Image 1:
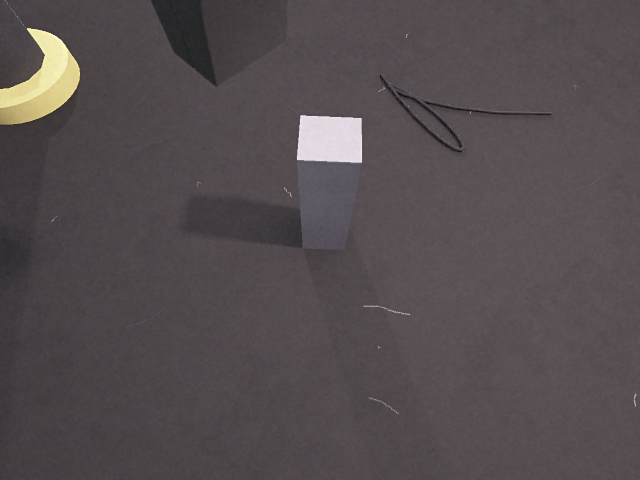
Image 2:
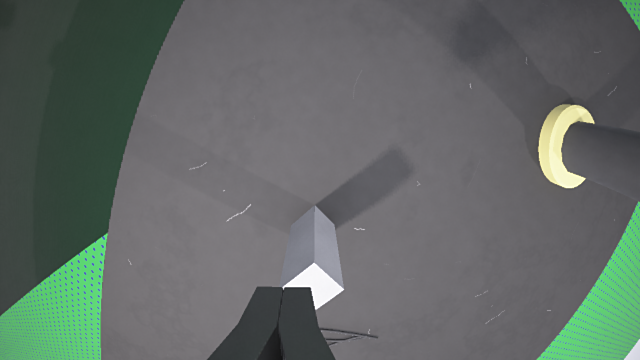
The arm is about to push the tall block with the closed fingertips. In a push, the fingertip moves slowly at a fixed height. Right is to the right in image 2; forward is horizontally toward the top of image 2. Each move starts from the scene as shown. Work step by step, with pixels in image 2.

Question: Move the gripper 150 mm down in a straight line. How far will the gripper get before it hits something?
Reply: Path of the gripper's tip: (286, 315) to (304, 184)
Height above the table: 173 mm to 23 mm
Nothing is in the way.
Answer: All the way

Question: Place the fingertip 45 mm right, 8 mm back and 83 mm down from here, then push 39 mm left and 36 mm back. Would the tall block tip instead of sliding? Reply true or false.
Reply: Center of mass: (312, 251)
Path: (378, 229) to (311, 282)
The push is 90 mm up, and the edge of the base is 14 mm past the center of mass.
Tipping takes table friction over about 0.2, and most tables have more.
Answer: true
